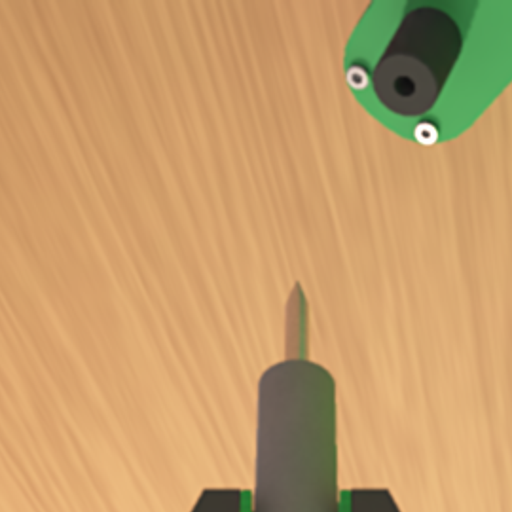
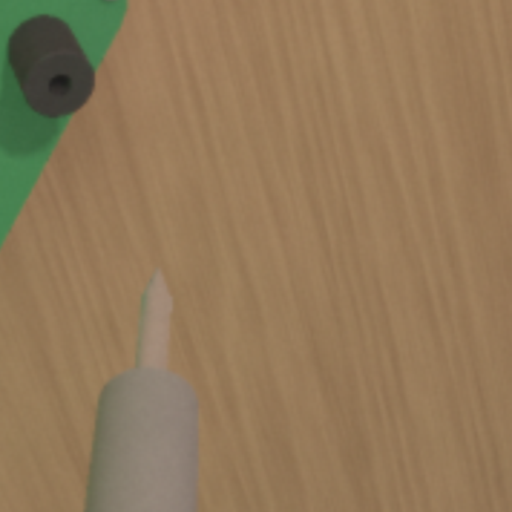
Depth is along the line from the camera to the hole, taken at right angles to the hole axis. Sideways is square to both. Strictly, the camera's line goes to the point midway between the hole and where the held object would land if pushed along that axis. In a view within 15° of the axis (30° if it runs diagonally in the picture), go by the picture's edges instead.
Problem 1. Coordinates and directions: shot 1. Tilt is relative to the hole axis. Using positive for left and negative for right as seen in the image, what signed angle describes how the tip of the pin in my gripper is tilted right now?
18°
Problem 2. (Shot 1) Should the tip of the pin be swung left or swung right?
It should be swung right.
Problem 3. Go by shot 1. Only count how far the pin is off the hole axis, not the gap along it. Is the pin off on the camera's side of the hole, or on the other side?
the other side
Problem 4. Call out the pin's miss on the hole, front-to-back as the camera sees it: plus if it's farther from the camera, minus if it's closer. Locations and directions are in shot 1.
+0.8 mm
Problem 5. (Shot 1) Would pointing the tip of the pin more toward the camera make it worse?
No
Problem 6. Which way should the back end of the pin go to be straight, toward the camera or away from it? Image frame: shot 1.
Away from the camera, by 9°.
